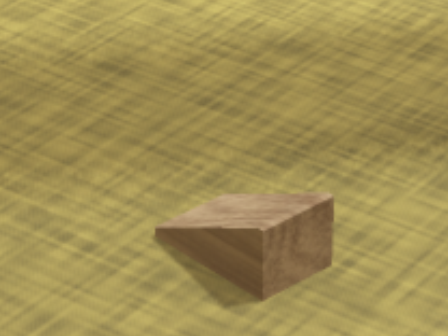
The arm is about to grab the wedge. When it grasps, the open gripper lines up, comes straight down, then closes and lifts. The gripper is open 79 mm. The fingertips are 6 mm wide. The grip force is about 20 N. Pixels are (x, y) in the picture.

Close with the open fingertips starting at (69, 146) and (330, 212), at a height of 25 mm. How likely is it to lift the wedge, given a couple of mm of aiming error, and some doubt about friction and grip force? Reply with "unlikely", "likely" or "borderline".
unlikely
